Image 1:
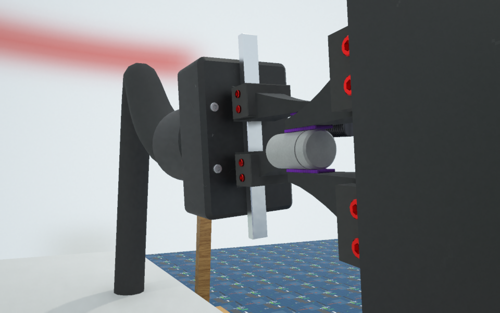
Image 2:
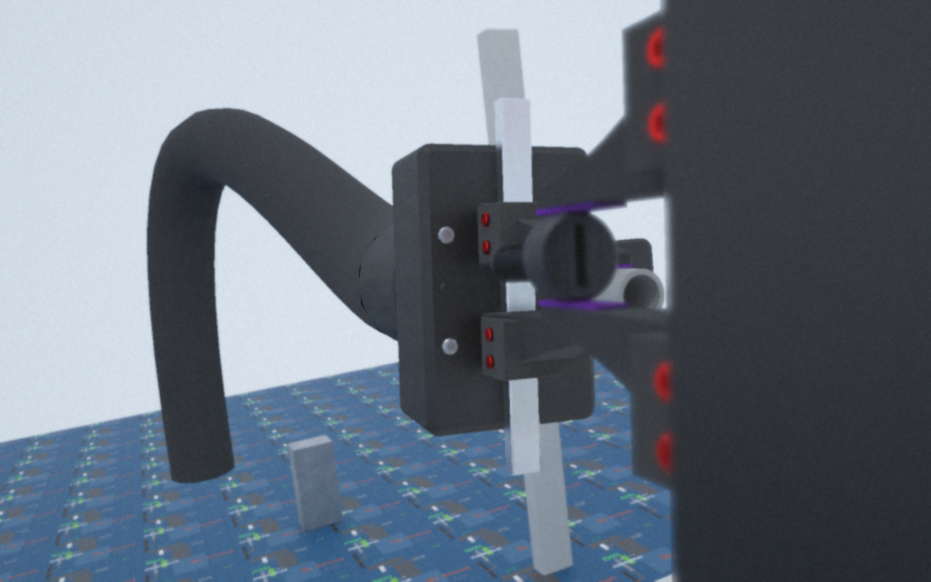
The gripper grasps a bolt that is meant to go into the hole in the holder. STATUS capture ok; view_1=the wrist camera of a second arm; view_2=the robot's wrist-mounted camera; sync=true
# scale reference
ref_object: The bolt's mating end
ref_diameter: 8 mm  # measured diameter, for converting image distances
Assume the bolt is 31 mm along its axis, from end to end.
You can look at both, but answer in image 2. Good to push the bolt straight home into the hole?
Not yet. Swing the bolt's back end 2° toward the bottom of the picture, pivoting on its tip. Shift the bolt 5.9 mm toward the bottom of the picture and 32.8 mm further from the camera. Then push it straight in.
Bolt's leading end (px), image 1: (351, 126)
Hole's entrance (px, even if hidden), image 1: (281, 151)
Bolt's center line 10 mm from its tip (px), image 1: (335, 127)
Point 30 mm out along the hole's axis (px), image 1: (246, 153)
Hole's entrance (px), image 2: (641, 295)
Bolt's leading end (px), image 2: (507, 264)
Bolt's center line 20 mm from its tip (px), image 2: (550, 259)
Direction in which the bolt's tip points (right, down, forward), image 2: [-0.32, 0.01, 0.95]
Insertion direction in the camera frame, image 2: [-0.34, -0.03, 0.94]
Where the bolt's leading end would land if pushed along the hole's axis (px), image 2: (507, 264)
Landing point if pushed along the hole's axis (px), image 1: (352, 126)
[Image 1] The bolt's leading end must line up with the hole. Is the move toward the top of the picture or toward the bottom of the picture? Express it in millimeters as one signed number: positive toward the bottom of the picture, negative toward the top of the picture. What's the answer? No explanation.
6.5
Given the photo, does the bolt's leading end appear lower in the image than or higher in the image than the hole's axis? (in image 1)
Higher
